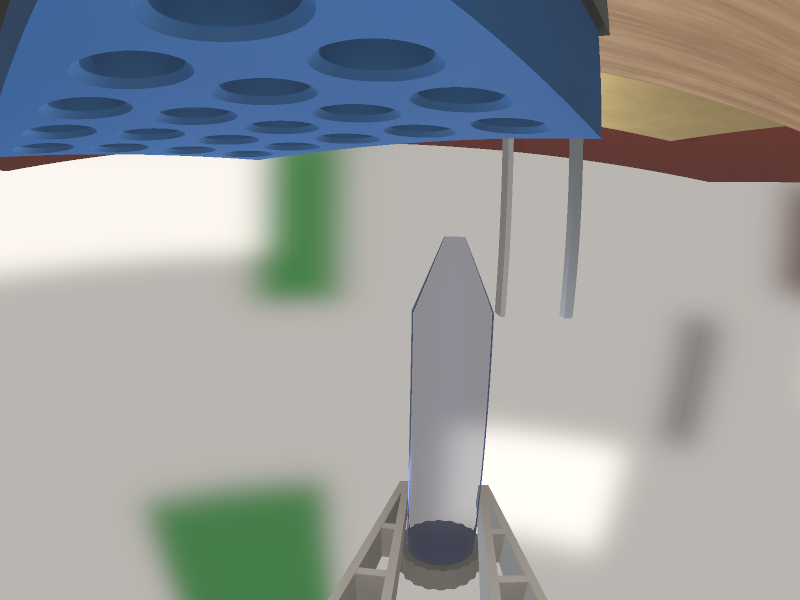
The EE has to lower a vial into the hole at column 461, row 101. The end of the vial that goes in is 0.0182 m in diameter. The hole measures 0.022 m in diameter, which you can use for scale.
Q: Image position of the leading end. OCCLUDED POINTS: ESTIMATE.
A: x=454, y=236

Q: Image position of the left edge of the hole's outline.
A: x=417, y=100

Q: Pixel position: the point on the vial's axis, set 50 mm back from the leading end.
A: x=446, y=449

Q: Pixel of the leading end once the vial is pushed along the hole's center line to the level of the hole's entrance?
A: x=458, y=84

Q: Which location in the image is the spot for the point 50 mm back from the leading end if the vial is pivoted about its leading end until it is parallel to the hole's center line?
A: x=442, y=443

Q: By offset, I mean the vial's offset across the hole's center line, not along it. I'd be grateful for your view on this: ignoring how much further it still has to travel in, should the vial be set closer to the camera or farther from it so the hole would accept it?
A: farther

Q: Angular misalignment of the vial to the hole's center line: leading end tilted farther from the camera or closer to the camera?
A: farther

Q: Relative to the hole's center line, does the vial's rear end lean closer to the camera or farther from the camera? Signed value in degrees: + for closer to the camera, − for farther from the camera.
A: 3

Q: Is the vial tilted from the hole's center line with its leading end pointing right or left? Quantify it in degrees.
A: left, 1°
